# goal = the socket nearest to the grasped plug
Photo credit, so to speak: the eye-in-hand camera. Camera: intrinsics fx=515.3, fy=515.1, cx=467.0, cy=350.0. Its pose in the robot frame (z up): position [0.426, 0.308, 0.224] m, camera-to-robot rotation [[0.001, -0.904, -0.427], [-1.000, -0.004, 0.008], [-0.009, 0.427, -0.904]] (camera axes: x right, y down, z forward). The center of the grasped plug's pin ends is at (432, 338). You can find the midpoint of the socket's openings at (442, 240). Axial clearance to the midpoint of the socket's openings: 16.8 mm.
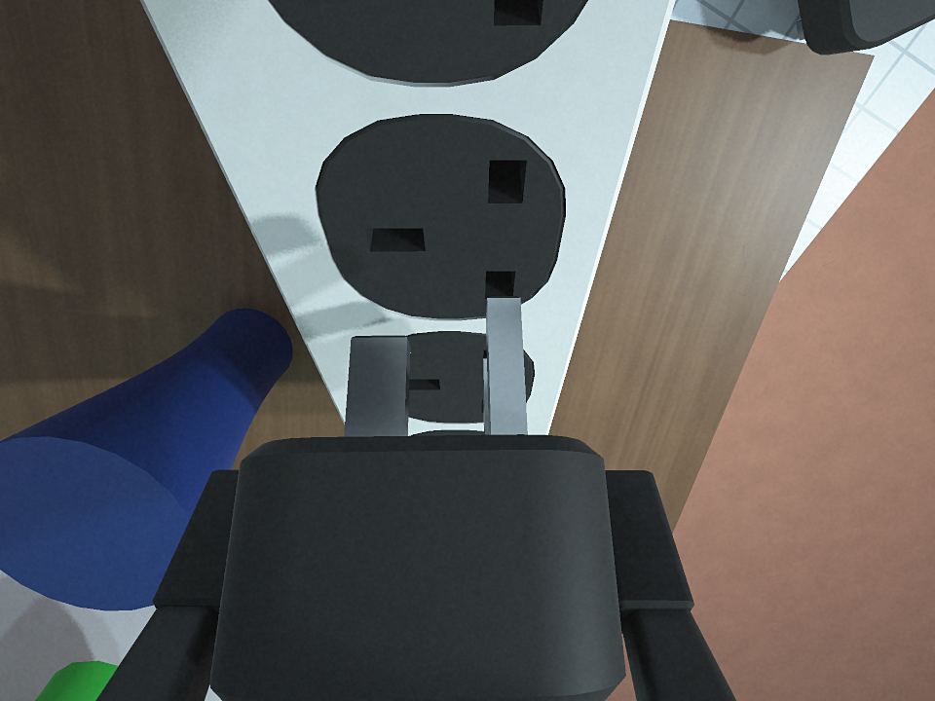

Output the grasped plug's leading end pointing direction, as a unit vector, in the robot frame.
[0.70, 0.02, -0.71]
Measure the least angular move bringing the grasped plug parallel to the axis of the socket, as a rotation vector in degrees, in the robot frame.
[-1, 13, 0]
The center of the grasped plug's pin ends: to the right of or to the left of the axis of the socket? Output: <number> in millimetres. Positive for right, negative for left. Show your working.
Leading end at (432, 338), socket at (442, 240)
Gap along the axis ≈ 16.8 mm
Pushed straight in, it lands at (437, 254)
Its miss has a component of 5.0 px left
Scale that way ≈ 6.21 px/mm
Offset = 5.0 / 6.21 = 0.8 mm
So: -0.8
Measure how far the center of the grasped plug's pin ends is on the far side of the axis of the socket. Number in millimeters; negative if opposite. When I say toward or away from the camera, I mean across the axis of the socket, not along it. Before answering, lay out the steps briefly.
Leading end at (432, 338), socket at (442, 240)
Gap along the axis ≈ 16.8 mm
Pushed straight in, it lands at (437, 254)
Its miss has a component of 14.8 px to the far side
Scale that way ≈ 4.44 px/mm
Offset = 14.8 / 4.44 = 3.3 mm
So: +3.3
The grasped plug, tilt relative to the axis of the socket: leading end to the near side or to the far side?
Near side
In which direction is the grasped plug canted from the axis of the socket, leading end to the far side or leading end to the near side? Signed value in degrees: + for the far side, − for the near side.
-13
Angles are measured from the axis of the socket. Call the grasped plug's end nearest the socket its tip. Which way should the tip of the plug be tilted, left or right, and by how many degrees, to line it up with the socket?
Right, 2 degrees
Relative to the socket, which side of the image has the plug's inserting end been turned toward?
Left
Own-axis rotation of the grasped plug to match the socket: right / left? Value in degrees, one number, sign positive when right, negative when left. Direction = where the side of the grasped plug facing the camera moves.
0
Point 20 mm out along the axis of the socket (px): (438, 344)
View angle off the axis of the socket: 44°
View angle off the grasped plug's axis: 68°
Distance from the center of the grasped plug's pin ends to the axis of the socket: 3.4 mm
